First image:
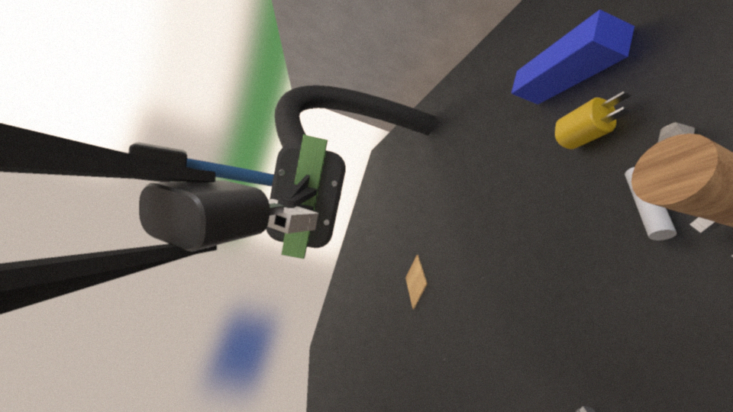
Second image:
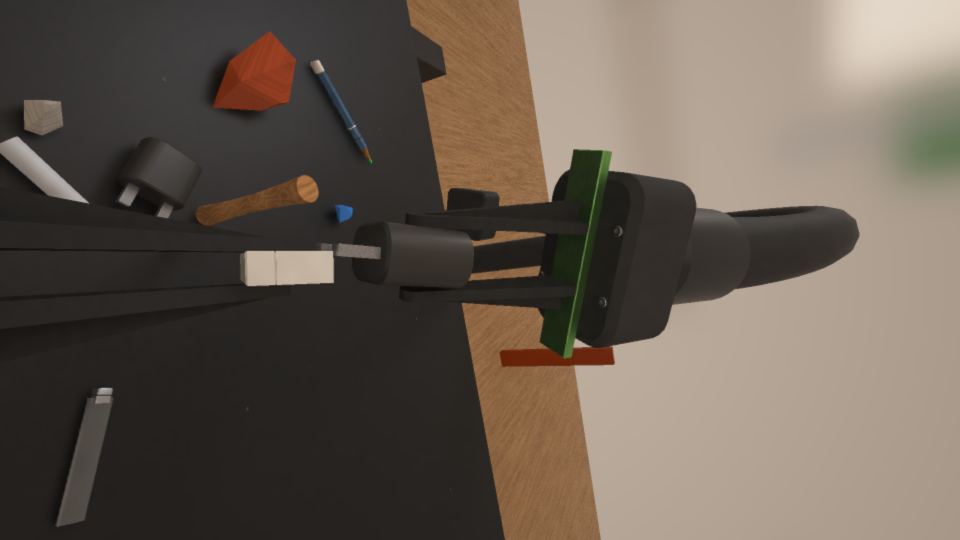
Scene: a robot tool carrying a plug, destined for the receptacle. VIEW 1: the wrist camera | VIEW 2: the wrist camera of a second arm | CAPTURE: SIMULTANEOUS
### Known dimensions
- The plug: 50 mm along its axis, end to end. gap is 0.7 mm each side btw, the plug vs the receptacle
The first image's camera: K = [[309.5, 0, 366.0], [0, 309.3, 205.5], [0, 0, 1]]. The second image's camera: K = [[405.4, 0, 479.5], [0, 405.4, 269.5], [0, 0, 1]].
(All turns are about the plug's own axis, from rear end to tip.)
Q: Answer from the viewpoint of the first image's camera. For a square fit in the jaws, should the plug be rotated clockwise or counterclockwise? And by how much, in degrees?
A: 12° counterclockwise
